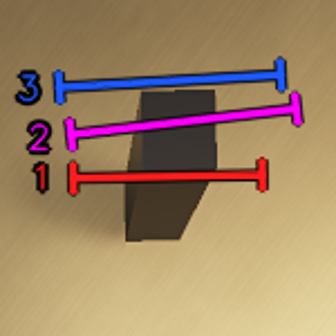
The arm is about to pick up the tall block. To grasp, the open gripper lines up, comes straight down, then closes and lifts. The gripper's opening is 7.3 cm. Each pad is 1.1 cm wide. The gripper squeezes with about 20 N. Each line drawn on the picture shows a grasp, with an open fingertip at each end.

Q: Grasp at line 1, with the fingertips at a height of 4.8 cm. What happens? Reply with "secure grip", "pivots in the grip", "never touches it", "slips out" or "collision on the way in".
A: secure grip
